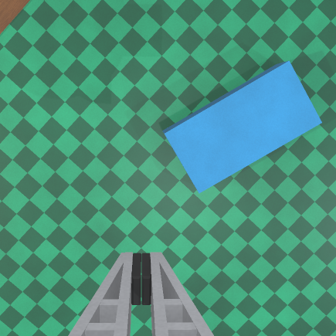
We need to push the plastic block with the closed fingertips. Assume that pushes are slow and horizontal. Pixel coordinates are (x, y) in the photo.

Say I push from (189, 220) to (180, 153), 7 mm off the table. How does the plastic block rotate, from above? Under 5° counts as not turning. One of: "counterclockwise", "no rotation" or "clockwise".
clockwise
